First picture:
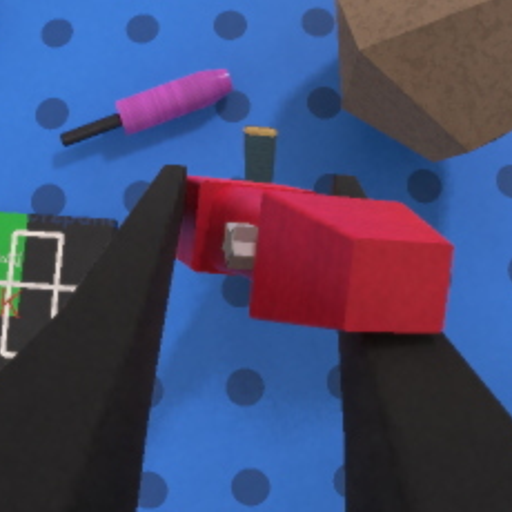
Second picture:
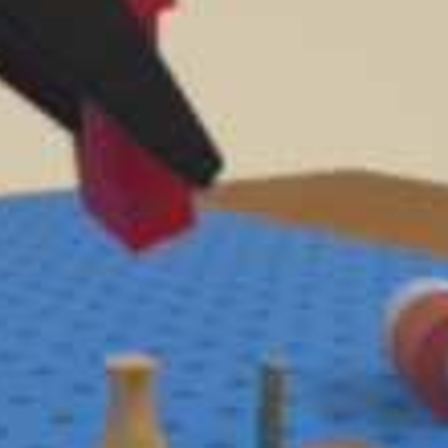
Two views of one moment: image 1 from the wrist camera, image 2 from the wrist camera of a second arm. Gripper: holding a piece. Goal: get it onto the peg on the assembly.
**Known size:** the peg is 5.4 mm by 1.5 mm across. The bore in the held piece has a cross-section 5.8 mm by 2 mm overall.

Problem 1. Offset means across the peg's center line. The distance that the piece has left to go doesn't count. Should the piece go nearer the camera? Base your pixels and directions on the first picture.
No

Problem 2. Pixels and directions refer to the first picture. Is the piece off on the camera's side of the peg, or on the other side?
the camera's side

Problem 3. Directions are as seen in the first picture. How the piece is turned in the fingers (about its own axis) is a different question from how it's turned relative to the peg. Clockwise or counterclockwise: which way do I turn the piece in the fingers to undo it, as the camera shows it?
counterclockwise

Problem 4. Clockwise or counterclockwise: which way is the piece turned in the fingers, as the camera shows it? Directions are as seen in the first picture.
clockwise

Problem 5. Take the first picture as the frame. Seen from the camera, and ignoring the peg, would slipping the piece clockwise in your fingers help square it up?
No

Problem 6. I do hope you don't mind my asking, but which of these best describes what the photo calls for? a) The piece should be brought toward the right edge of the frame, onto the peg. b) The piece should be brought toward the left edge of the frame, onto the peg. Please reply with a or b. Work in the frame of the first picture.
a

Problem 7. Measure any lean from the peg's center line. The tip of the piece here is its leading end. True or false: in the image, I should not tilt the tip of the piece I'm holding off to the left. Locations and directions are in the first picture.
True

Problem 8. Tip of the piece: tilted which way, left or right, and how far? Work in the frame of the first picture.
17° to the left

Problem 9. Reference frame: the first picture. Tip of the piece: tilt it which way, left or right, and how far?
17° to the right

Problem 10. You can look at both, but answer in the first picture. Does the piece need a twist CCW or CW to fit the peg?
It needs a 3° twist CW.

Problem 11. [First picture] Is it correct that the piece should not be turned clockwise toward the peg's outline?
No

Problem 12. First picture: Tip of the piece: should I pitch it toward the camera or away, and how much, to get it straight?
Toward, 22°

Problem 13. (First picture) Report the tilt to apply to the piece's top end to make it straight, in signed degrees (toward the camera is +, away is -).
-22°

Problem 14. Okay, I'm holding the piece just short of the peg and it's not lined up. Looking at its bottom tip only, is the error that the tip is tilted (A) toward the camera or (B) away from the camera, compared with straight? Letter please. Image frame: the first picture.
B
